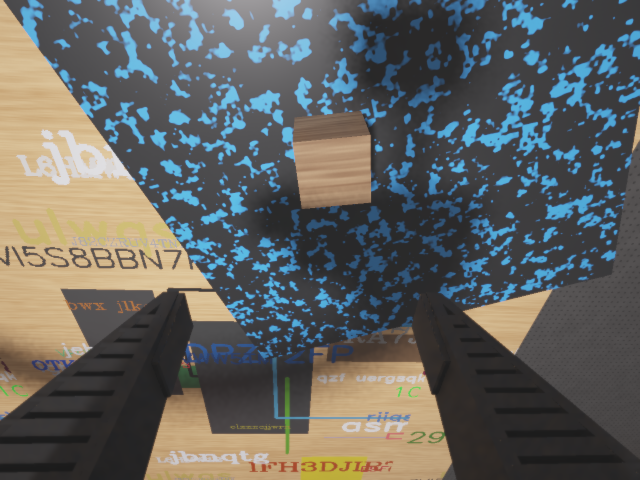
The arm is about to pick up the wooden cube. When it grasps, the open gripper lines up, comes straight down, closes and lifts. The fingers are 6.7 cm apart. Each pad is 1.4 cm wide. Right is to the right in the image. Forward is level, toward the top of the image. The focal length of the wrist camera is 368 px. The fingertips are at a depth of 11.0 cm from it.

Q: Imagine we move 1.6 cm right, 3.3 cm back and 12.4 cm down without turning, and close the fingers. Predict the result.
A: A finger catches its edge, and pushes it aside.

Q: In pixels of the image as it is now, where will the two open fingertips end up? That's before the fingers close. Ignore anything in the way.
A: [277, 197] and [384, 198]

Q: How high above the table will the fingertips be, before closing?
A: 1.1 cm
